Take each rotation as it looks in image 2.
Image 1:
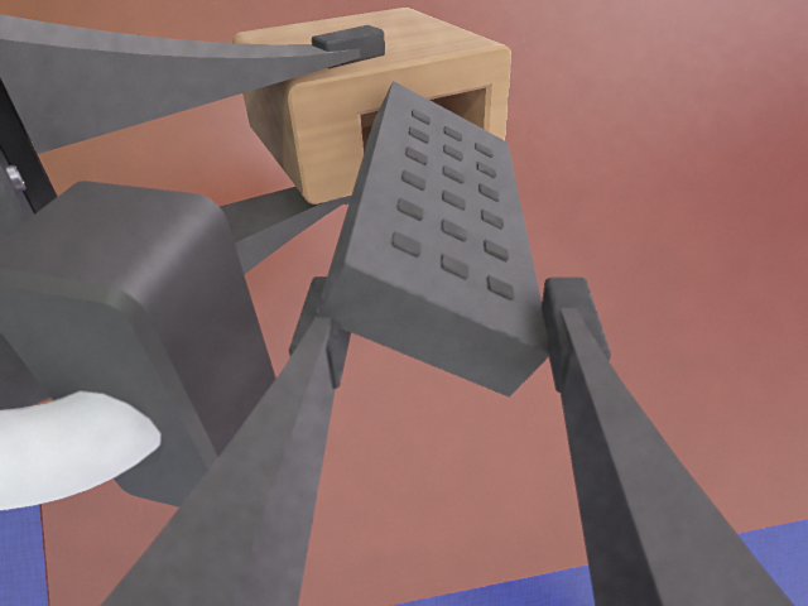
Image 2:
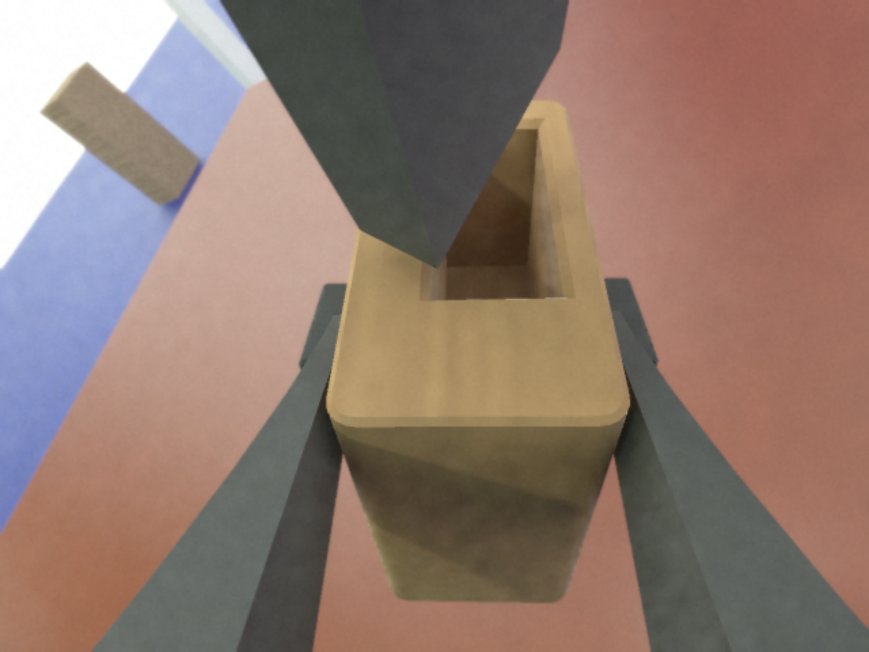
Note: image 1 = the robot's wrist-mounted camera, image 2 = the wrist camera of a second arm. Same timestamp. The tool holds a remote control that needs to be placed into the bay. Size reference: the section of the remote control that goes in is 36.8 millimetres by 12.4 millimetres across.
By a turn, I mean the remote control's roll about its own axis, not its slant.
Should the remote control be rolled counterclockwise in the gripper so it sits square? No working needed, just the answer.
yes
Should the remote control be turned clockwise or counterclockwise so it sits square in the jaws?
counterclockwise
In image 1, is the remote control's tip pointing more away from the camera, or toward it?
away
